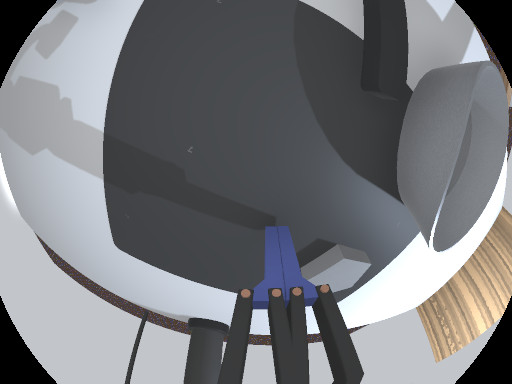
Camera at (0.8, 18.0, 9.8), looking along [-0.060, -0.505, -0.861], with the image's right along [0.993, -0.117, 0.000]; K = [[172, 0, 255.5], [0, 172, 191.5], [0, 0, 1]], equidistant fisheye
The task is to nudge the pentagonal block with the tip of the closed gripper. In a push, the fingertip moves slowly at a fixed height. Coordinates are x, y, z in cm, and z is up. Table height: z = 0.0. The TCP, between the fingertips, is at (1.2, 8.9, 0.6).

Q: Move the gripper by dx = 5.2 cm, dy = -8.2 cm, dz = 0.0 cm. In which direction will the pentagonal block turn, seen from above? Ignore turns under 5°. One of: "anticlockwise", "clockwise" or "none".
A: anticlockwise
